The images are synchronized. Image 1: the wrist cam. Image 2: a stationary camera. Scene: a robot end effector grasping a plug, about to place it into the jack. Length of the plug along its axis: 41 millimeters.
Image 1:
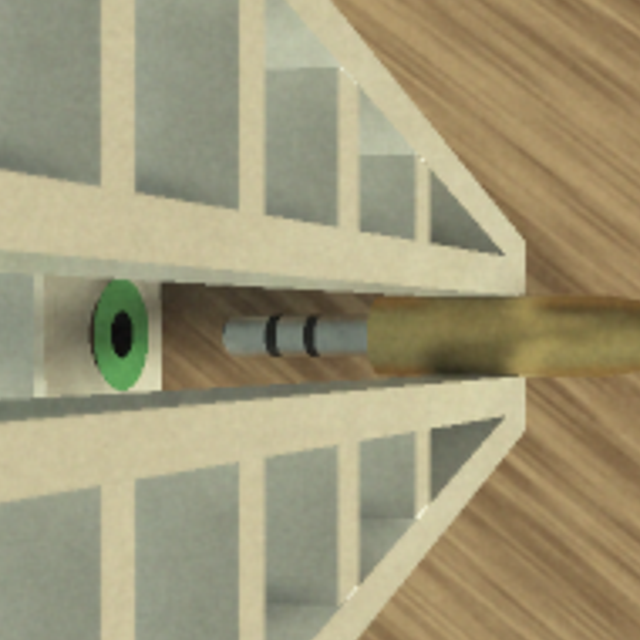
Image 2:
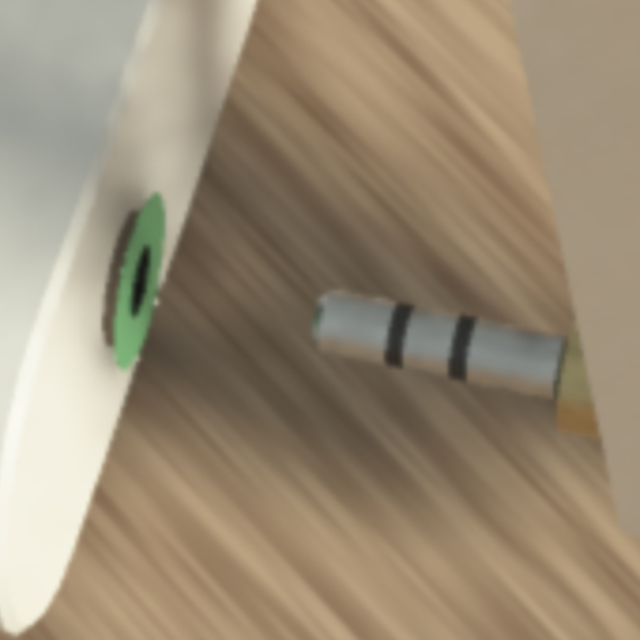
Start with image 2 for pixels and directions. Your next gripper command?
It's lined up and straight, so push it straight in.
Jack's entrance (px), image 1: (121, 334)
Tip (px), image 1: (227, 336)
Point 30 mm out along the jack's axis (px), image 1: (448, 332)
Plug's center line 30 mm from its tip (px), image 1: (564, 336)
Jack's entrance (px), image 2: (139, 281)
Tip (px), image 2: (317, 318)
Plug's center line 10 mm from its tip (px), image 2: (497, 354)
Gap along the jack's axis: 10.1 mm
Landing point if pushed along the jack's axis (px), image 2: (138, 283)
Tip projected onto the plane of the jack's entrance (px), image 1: (121, 336)

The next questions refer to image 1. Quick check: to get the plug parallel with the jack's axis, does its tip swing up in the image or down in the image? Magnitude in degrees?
0°
